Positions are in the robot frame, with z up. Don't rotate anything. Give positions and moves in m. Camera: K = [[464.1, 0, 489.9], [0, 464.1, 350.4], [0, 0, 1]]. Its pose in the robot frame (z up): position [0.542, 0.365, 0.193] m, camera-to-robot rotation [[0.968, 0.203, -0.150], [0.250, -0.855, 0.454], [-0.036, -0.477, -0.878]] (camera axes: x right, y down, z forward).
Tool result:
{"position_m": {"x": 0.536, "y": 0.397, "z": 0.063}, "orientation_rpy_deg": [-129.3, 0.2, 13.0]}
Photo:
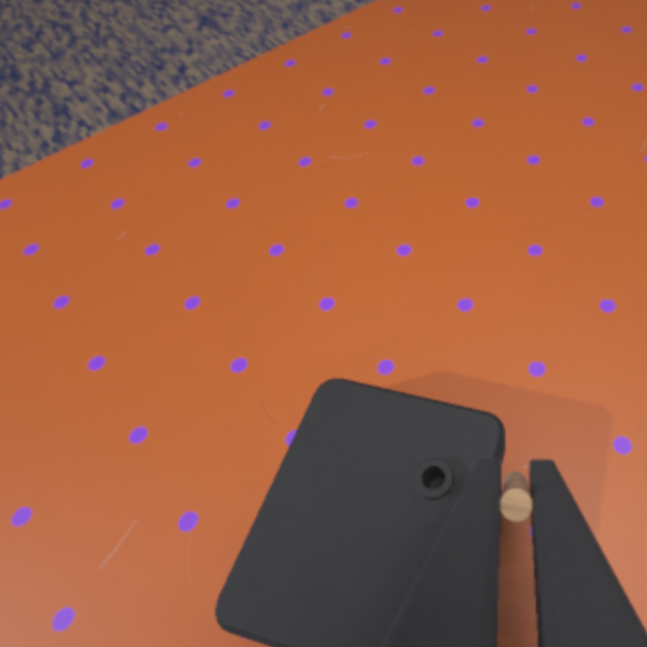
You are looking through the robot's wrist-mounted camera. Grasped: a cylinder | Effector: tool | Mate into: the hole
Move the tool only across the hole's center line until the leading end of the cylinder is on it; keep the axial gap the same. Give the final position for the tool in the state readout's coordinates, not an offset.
{"x": 0.509, "y": 0.393, "z": 0.063}
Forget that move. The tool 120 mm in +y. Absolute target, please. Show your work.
Now at {"x": 0.536, "y": 0.397, "z": 0.063}
Move by {"x": 0.000, "y": 0.120, "z": 0.000}
x: 0.536 + 0.000 = 0.536
y: 0.397 + 0.120 = 0.517
z: 0.063 + 0.000 = 0.063
=> {"x": 0.536, "y": 0.517, "z": 0.063}
